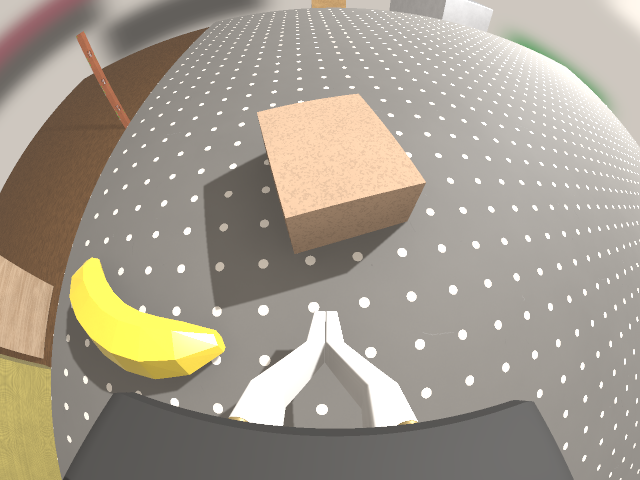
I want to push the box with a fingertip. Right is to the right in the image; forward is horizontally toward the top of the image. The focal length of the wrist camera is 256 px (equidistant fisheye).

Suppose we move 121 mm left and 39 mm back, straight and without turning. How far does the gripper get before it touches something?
About 49 mm
